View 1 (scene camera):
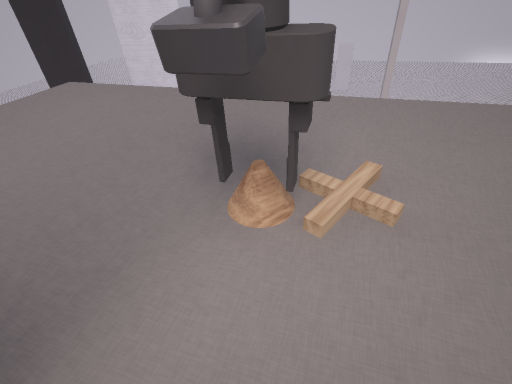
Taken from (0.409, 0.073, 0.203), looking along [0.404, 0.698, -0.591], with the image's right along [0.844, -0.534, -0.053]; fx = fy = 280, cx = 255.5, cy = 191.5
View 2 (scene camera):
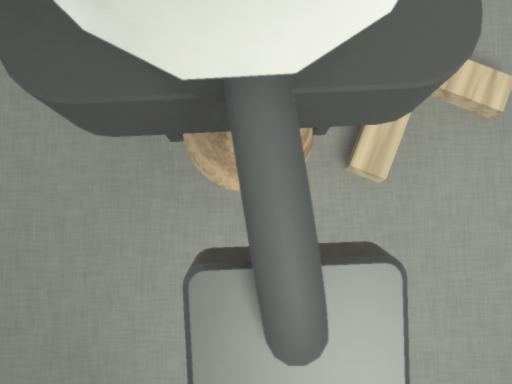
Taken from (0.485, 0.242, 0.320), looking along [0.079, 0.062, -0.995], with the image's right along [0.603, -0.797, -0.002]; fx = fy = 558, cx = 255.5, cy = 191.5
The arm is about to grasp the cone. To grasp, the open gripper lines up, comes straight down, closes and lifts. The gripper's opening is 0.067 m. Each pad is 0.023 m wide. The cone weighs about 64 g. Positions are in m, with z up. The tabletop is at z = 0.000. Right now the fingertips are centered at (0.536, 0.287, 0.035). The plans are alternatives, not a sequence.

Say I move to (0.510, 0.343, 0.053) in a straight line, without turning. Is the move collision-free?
No.

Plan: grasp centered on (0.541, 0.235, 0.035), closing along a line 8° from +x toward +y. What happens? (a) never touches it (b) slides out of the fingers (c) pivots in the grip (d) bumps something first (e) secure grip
a

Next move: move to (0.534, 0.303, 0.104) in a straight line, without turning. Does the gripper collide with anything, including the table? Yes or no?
No

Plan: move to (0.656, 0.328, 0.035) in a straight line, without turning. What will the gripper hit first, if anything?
Nothing
